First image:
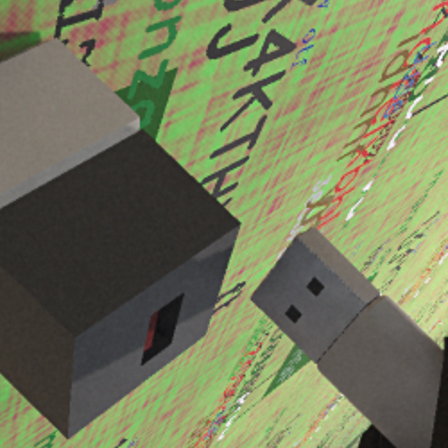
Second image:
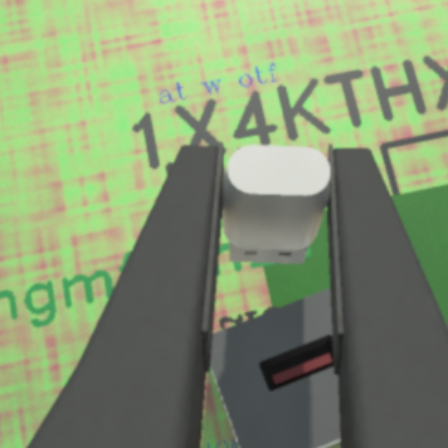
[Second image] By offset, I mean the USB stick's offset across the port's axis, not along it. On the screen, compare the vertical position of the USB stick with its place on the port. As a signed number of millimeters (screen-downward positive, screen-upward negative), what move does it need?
+17.7 mm
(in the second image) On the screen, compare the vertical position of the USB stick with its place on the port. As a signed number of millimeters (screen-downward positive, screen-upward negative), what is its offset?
-17.7 mm
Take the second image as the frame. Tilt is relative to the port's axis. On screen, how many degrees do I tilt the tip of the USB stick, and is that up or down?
2°, up
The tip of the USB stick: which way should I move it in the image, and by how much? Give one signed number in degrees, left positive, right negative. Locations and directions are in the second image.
-3°
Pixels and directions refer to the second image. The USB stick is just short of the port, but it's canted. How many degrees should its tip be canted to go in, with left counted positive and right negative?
-3°
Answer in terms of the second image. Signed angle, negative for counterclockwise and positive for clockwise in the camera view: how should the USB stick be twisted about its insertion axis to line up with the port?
-22°
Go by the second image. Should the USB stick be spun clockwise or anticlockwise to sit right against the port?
anticlockwise
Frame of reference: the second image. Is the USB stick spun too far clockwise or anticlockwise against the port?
clockwise
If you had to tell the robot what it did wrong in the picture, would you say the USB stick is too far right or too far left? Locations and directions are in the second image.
I'd say it's too far left.
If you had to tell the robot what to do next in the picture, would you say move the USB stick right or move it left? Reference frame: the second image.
I'd say move it right.
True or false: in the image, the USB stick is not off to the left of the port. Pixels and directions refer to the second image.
False
